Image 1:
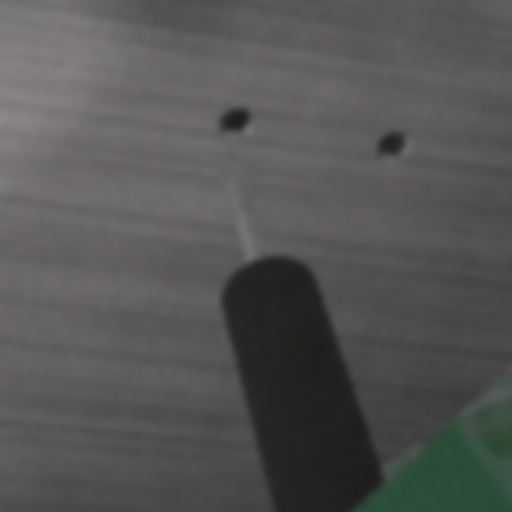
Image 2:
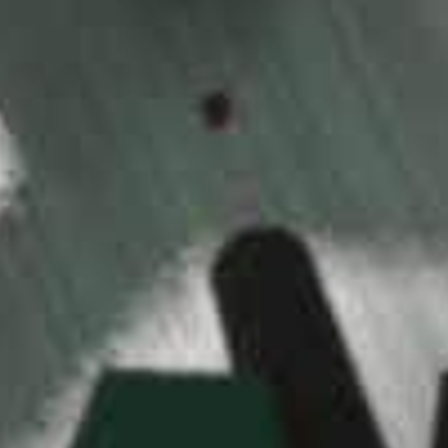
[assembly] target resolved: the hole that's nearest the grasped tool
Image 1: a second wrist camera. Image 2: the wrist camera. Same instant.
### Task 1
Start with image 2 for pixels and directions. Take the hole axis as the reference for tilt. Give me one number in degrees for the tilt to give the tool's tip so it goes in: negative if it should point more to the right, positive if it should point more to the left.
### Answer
-2°
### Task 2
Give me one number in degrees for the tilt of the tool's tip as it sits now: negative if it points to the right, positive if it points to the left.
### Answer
+2°
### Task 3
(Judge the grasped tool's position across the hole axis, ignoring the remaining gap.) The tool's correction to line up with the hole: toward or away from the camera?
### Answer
Toward
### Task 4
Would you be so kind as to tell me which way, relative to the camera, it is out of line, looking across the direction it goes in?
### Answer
Away from the camera
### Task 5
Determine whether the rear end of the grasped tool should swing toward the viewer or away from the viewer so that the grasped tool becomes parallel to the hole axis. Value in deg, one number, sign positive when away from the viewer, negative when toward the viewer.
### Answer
0
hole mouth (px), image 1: (236, 123)
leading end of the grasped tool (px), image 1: (226, 151)
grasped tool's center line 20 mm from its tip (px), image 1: (287, 353)
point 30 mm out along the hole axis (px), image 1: (339, 418)
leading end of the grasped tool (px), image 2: (228, 169)
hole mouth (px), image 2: (217, 109)
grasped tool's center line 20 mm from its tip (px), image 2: (277, 323)
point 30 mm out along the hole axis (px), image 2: (273, 341)
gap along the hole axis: 0.49 cm
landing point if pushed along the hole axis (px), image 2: (221, 139)
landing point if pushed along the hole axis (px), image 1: (213, 113)
